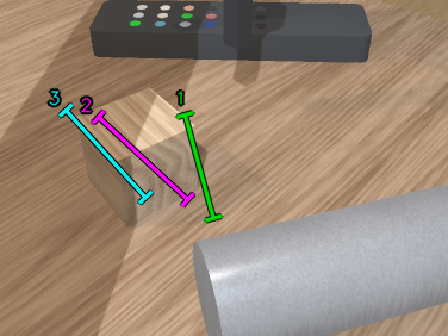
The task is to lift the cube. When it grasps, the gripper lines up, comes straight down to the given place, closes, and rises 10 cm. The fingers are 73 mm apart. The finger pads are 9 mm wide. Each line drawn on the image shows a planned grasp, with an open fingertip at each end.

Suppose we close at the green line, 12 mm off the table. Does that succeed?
No.
